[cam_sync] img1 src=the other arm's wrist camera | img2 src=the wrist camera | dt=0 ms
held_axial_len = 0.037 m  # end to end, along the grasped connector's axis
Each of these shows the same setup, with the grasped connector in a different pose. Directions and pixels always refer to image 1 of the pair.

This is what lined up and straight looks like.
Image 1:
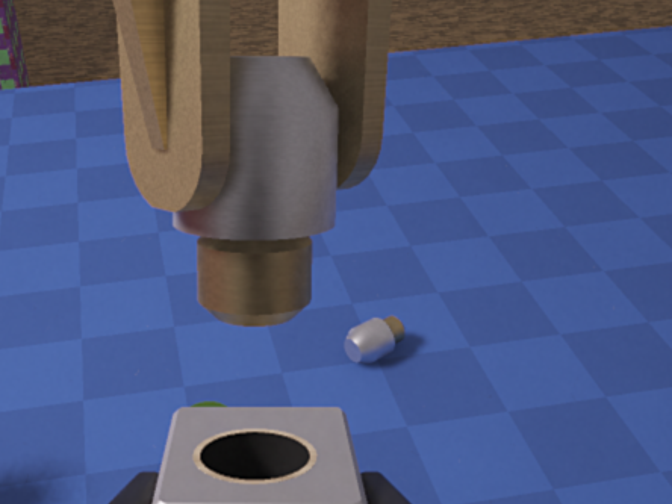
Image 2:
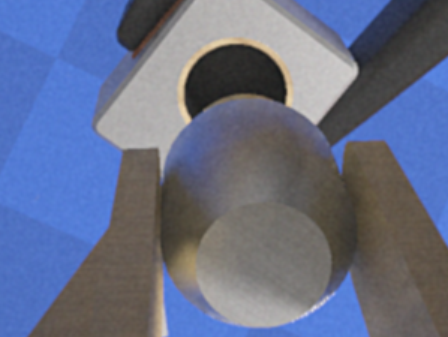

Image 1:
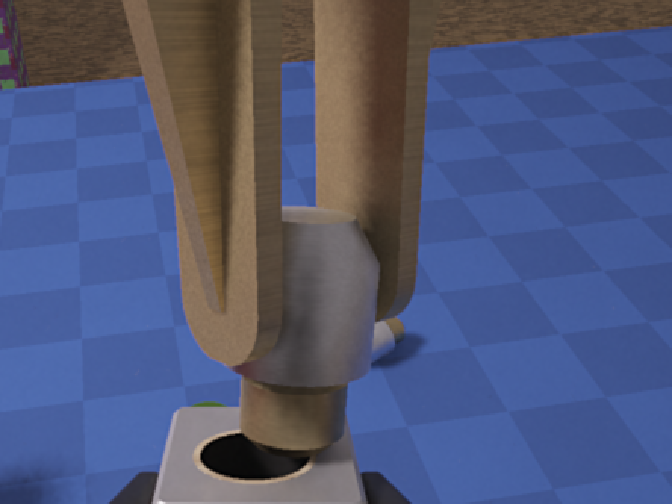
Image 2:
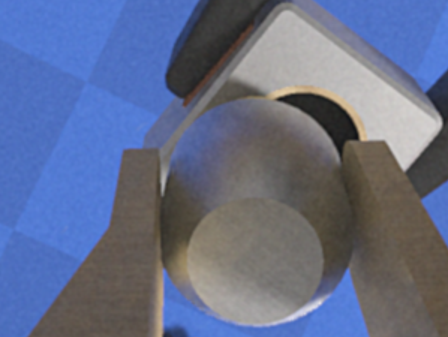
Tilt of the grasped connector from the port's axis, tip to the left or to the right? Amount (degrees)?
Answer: Left, 2.8 deg
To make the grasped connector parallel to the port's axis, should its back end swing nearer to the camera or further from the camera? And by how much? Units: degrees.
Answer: Nearer, 1.0 deg
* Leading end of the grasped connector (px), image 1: (290, 441)
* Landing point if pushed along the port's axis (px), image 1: (290, 444)

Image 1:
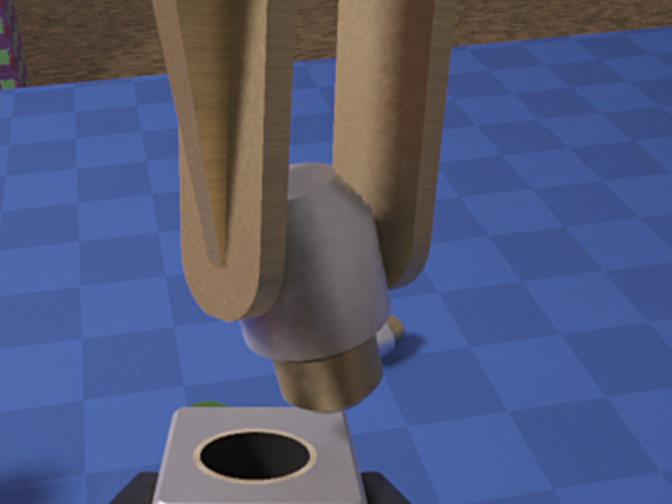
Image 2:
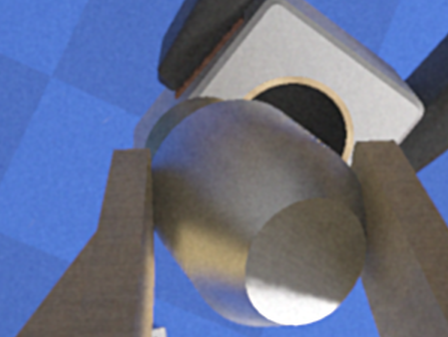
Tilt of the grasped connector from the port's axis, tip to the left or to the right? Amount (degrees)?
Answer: Right, 13.6 deg
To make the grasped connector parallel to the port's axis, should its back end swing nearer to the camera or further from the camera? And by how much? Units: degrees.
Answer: Further, 11.4 deg
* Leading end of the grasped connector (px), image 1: (335, 392)
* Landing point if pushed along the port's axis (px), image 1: (333, 433)

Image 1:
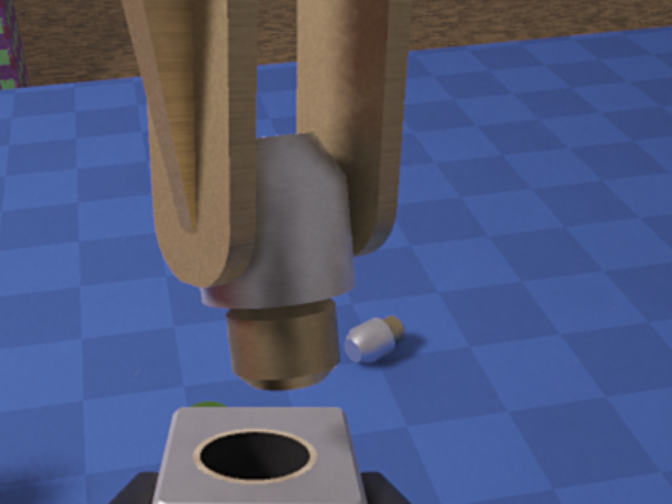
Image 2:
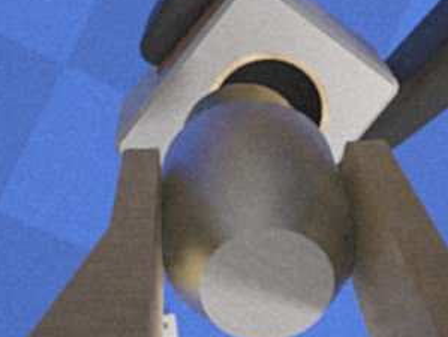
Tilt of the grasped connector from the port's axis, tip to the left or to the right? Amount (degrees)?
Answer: Right, 6.3 deg
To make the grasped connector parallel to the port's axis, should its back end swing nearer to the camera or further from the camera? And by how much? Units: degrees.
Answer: Nearer, 5.2 deg
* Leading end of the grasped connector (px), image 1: (288, 379)
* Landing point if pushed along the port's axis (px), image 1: (287, 450)

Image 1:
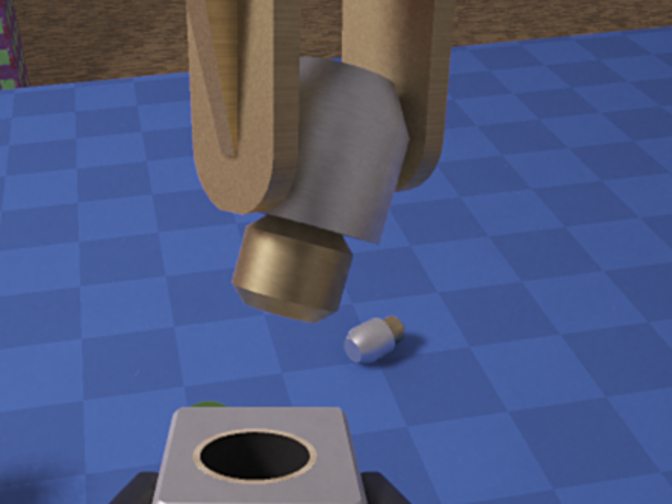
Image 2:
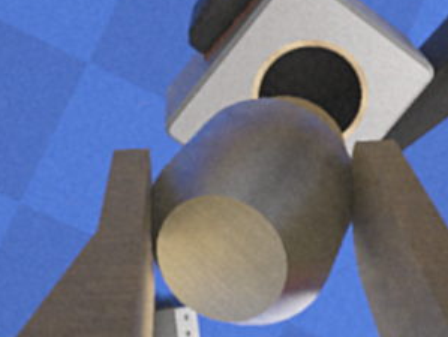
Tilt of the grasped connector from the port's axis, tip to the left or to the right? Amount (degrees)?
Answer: Left, 14.9 deg
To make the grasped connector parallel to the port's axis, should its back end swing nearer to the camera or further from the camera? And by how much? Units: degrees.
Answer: Nearer, 11.4 deg
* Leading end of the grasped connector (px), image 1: (280, 312)
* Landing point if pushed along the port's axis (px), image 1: (279, 445)

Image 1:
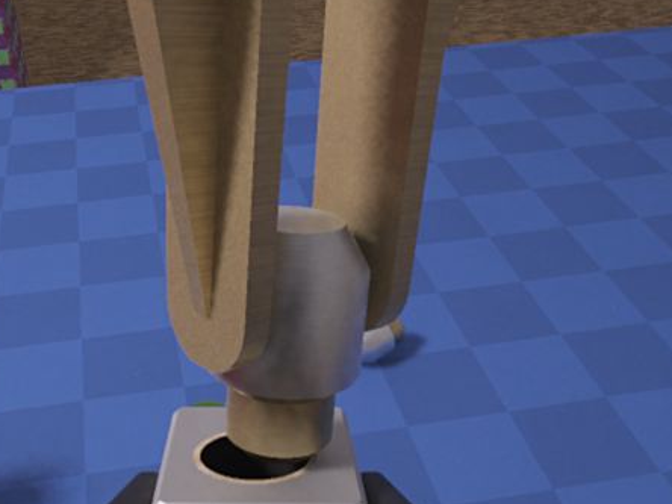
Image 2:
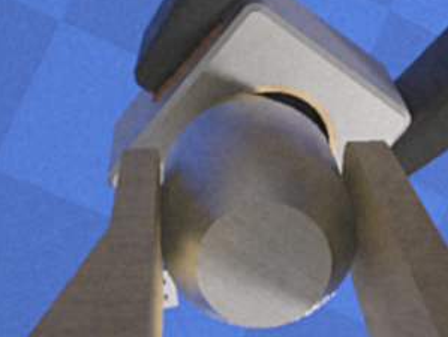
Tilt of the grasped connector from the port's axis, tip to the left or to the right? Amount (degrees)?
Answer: Left, 3.1 deg
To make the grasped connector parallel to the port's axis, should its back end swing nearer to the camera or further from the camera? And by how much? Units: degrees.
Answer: Further, 4.0 deg
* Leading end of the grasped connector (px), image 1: (277, 444)
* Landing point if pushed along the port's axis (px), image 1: (277, 449)
